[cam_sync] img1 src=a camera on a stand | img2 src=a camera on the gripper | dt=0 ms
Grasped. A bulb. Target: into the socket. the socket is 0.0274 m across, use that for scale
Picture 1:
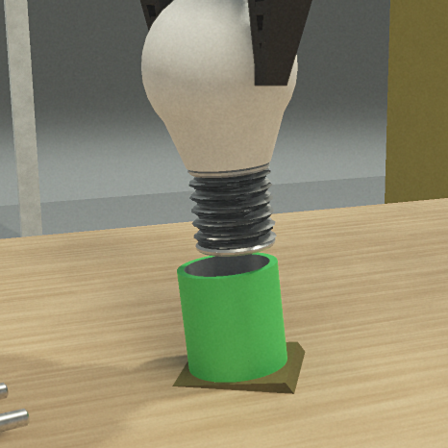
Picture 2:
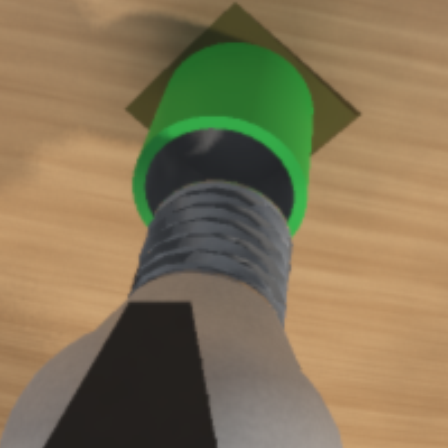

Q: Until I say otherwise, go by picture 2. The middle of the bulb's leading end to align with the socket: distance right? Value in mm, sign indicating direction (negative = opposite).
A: -2.0
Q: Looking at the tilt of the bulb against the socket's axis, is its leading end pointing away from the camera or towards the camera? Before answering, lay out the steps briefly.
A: If it were straight, the bulb would be seen about 36° from end-on
It's seen about 38° from end-on
Its rear end leans 38 - 36 = 2° away from the camera, so its leading end points towards the camera
Answer: Towards
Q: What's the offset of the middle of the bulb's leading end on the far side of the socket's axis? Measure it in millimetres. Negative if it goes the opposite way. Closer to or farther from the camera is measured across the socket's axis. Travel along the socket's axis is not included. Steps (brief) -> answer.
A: Picture 2: leading end at (221, 236), socket at (218, 194)
Picture 1: leading end at (235, 246), socket at (227, 264)
Let g be the gap along the axis, d the offset away from picture 2's camera, and s the offset to the right in picture 2
s ≈ 2.0 mm
In picture 2 it looks 7.2 mm out along the axis: 0.55 g + 0.84 d - 0.01 s = 7.2
In picture 1 it looks 5.5 mm out along the axis: 0.97 g - 0.23 d + 0.08 s = 5.5
Solving: g = 6.5 mm, d = 4.3 mm
Answer: +4.3
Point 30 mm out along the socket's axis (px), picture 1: (216, 171)
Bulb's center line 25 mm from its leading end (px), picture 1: (228, 166)
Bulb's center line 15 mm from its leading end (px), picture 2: (210, 291)
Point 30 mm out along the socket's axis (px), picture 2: (194, 299)
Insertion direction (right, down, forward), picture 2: [0.08, -0.49, 0.87]
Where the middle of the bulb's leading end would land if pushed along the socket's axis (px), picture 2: (225, 216)
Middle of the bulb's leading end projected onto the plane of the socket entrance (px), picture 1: (238, 266)
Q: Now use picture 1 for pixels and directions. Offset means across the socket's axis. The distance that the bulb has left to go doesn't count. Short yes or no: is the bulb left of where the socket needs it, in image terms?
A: No
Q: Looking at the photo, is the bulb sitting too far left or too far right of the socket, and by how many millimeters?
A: Too far right, 3.4 mm
